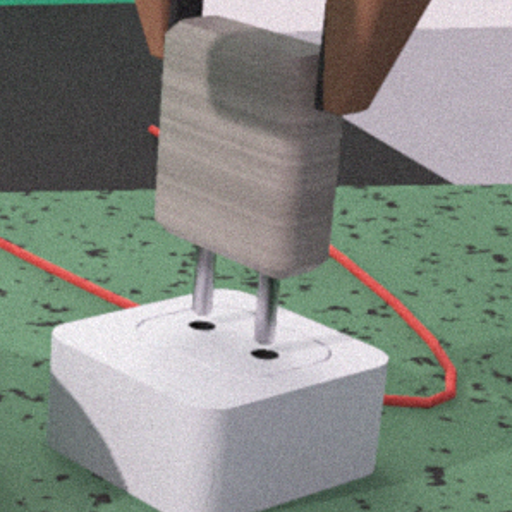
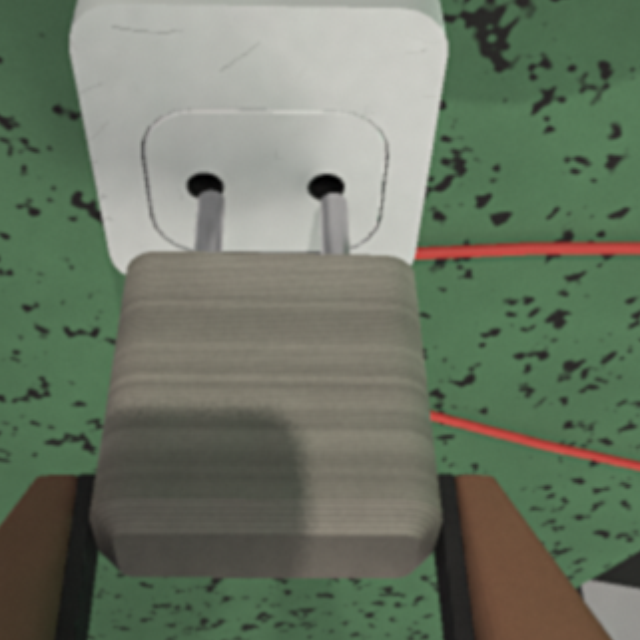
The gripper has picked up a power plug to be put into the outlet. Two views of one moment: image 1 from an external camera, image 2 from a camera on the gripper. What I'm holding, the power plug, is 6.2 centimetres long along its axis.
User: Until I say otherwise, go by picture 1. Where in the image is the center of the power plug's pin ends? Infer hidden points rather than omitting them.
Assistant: (232, 326)

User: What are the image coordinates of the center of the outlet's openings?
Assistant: (232, 339)

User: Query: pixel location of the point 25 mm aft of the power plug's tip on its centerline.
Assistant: (241, 212)

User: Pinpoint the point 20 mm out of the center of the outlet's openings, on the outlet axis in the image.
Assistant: (241, 248)

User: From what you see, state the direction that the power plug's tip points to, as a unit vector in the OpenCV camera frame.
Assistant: [-0.02, 0.92, 0.40]

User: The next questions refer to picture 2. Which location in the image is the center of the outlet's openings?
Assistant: (265, 187)

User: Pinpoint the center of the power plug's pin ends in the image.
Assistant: (272, 200)

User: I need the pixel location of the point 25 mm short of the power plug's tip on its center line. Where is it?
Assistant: (270, 320)

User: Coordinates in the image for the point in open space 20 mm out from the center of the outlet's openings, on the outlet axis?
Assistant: (264, 281)

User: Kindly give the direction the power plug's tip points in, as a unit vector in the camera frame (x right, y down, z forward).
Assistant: [-0.02, -0.77, 0.63]

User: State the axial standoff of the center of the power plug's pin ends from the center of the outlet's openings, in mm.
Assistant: 2.4

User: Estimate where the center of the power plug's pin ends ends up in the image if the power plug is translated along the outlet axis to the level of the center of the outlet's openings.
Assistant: (272, 190)

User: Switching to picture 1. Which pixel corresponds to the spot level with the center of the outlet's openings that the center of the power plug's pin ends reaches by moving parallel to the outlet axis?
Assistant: (231, 337)

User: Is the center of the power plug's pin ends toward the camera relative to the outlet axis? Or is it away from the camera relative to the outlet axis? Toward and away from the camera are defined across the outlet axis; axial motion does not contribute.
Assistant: away

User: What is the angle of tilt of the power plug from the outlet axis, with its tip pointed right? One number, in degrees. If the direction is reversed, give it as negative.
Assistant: 1

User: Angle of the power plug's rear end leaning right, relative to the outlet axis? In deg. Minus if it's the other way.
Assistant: -1

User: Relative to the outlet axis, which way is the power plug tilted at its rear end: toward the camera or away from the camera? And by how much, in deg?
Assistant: 1° toward

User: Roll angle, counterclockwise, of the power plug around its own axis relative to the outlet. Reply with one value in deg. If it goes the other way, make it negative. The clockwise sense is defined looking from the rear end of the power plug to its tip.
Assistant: -1

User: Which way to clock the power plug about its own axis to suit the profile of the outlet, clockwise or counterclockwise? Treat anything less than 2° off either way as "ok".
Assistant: ok
